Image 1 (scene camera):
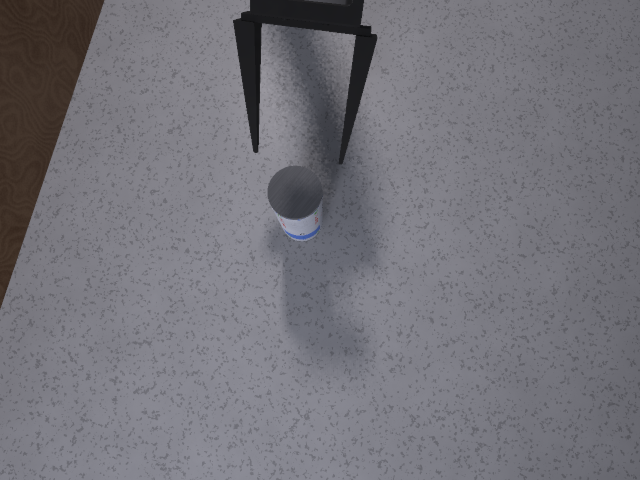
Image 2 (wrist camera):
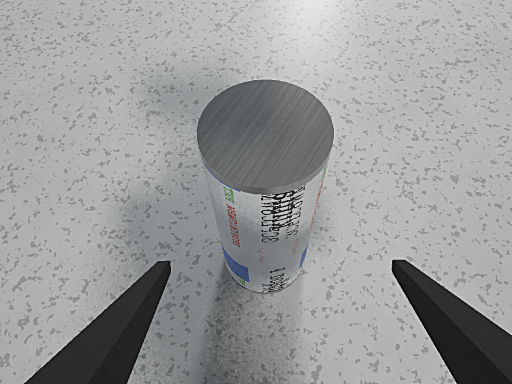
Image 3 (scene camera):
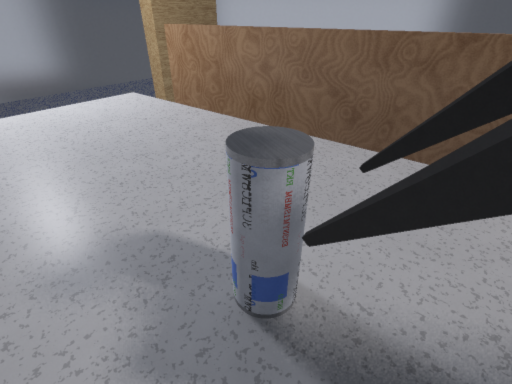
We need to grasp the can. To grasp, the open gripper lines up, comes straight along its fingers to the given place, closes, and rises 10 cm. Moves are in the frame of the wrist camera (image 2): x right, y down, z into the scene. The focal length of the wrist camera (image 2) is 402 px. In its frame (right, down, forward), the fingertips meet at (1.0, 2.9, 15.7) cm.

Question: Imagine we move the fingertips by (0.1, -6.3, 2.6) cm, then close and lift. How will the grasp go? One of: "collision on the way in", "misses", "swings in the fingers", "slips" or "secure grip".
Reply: secure grip
